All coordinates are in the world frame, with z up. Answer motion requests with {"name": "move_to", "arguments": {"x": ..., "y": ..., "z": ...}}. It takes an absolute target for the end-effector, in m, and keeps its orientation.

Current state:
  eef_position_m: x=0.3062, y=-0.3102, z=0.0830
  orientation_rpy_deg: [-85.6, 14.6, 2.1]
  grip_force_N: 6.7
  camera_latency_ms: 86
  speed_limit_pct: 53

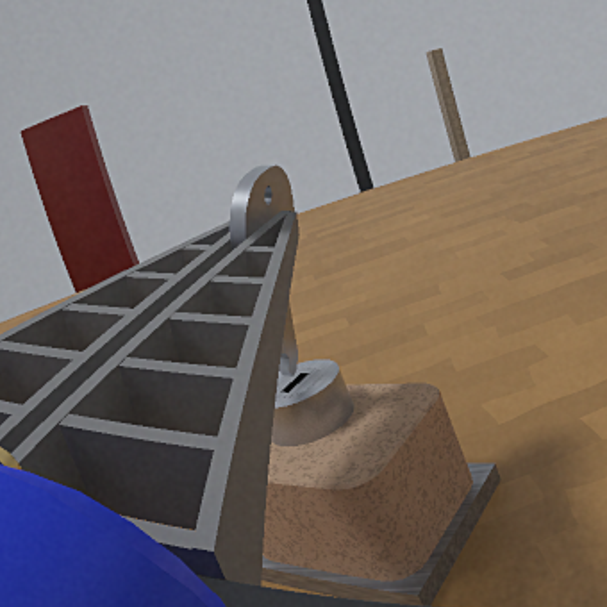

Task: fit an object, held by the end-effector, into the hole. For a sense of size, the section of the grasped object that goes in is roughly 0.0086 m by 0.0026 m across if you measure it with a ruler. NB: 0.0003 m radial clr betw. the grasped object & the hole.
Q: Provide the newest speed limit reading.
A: 53%
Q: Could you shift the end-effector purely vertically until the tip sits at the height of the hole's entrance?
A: {"name": "move_to", "arguments": {"x": 0.3062, "y": -0.3102, "z": 0.0802}}
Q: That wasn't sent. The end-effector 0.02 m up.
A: {"name": "move_to", "arguments": {"x": 0.3062, "y": -0.3102, "z": 0.1030}}
